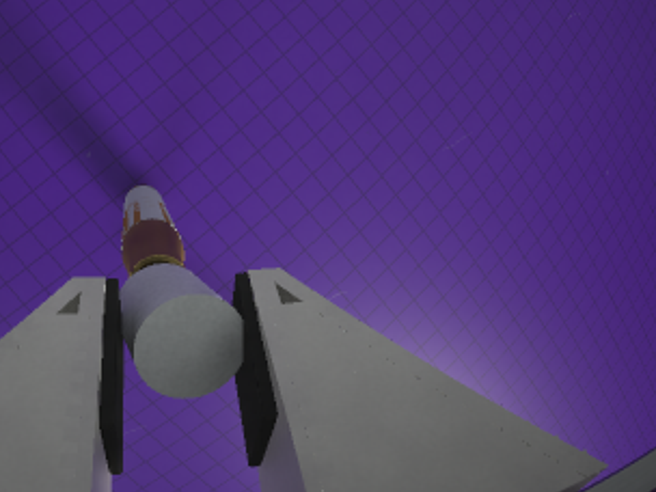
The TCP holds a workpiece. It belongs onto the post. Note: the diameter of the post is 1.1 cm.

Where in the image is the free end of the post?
[159, 284]
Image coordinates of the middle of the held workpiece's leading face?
[162, 307]
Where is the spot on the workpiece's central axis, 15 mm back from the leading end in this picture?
[182, 336]
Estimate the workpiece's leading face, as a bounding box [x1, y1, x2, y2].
[115, 263, 207, 349]
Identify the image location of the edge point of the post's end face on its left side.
[128, 289]
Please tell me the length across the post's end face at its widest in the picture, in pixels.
62
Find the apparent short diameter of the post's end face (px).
57
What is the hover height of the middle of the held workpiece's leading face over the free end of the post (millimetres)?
3.7
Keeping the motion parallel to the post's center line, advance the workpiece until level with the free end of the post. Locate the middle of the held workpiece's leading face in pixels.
[160, 301]
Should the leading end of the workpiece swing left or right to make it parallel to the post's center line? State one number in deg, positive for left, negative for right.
-8
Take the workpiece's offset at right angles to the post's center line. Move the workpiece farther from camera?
No
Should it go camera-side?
Yes.
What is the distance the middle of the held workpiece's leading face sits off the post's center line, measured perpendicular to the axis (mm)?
3.2
